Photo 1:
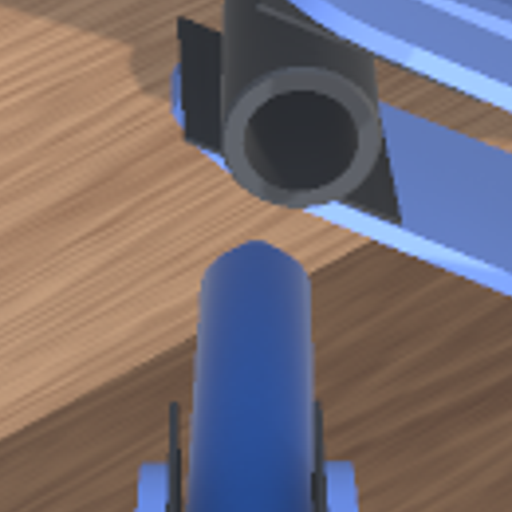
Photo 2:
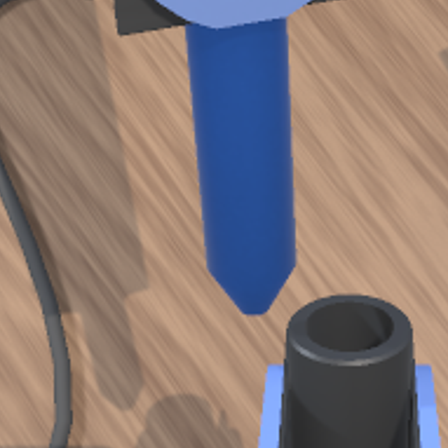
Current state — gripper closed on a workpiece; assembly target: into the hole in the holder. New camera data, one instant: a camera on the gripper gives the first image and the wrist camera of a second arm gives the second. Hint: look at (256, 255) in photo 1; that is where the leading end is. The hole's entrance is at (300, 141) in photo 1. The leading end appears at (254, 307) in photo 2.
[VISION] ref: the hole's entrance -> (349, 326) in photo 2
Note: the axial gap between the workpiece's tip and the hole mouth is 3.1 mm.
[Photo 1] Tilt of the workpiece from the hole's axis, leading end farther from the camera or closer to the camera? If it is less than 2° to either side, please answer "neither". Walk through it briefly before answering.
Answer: If it were straight, the workpiece would be seen about 34° from end-on
It's seen about 34° from end-on
Its tail end leans 34 - 34 = 0°
Answer: neither
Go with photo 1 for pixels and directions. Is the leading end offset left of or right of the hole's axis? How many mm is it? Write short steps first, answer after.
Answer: Leading end at (256, 255), hole at (300, 141)
Gap along the axis ≈ 3.1 mm
Pushed straight in, it lands at (256, 236)
Its miss has a component of 45.9 px left
Scale that way ≈ 11.0 px/mm
Offset = 45.9 / 11.0 = 4.2 mm
Answer: left, 4.2 mm
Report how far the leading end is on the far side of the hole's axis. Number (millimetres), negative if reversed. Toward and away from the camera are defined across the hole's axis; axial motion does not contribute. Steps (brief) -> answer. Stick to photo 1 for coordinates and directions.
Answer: Photo 1: leading end at (256, 255), hole at (300, 141)
Photo 2: leading end at (254, 307), hole at (349, 326)
Let g be the gap along the axis, d the offset away from photo 1's camera, and s the offset to the right in photo 1
s ≈ -4.2 mm
In photo 1 it looks 10.1 mm out along the axis: 0.5 g + 0.86 d + 0.02 s = 10.1
In photo 2 it looks 2.1 mm out along the axis: 0.83 g - 0.26 d - 0.5 s = 2.1
Solving: g = 3.1 mm, d = 10.0 mm
Answer: 10.0
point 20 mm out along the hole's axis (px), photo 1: (305, 266)
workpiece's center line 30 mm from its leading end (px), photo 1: (251, 464)
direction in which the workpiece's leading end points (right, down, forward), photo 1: [0.04, -0.63, 0.78]
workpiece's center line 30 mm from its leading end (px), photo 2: (237, 48)
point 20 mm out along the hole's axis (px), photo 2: (349, 168)
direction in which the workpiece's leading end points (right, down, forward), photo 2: [0.01, 0.81, 0.58]
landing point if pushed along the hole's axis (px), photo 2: (255, 330)
